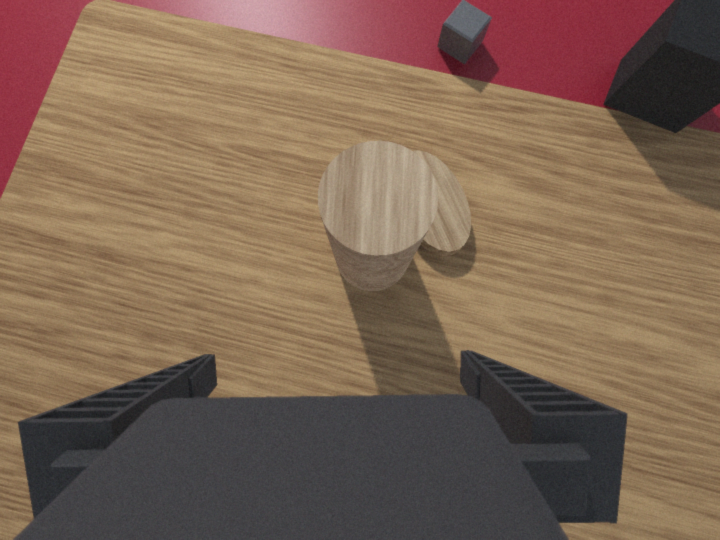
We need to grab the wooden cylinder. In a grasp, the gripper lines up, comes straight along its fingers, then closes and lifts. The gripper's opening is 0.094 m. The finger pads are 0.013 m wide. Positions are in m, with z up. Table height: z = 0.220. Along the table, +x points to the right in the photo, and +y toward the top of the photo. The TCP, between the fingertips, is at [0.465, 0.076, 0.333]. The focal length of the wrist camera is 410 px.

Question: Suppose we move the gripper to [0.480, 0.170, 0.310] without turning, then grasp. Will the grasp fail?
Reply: No.

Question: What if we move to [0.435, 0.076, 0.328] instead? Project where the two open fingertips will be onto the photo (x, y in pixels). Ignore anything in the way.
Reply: [146, 368] and [381, 365]

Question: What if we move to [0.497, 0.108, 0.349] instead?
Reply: [296, 282] and [558, 278]

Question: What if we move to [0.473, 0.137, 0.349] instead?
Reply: [234, 205] and [485, 201]

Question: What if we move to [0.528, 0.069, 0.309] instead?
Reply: [379, 384] and [593, 381]

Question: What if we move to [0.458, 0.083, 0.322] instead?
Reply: [210, 353] and [437, 349]

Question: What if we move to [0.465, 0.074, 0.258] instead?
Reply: [262, 366] and [429, 363]

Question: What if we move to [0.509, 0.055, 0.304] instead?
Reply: [335, 415] and [547, 412]

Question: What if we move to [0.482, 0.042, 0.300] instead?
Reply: [276, 443] and [485, 441]
